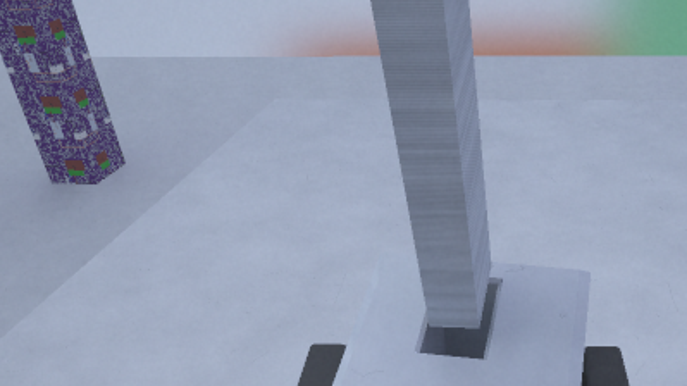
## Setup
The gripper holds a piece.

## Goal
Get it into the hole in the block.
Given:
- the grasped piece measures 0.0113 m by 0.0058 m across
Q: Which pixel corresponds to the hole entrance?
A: [460, 313]
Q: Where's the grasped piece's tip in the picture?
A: [461, 294]
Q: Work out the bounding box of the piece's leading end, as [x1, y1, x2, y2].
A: [429, 262, 491, 328]
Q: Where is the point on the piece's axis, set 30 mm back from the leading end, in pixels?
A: [428, 39]
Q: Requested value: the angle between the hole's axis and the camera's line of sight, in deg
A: 46°
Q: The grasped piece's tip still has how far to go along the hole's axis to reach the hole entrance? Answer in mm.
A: 1.3 mm
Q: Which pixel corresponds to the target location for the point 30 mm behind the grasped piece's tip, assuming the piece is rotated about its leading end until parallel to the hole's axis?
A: [449, 40]
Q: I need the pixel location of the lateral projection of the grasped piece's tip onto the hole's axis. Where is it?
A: [460, 305]
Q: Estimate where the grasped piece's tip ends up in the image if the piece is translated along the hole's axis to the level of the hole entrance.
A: [461, 302]
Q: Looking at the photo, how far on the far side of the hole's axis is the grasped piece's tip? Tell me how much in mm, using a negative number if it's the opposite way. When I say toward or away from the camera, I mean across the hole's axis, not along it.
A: 2.0
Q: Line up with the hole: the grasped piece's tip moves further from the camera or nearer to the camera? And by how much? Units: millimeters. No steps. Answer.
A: nearer, 2.0 mm
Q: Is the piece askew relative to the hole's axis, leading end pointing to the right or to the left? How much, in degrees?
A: right, 3°
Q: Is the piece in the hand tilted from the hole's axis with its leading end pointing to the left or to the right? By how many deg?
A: right, 3°
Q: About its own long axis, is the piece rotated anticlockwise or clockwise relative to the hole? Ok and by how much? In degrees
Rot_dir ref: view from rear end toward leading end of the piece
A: anticlockwise, 1°
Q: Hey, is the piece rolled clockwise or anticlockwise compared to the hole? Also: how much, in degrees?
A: anticlockwise, 1°
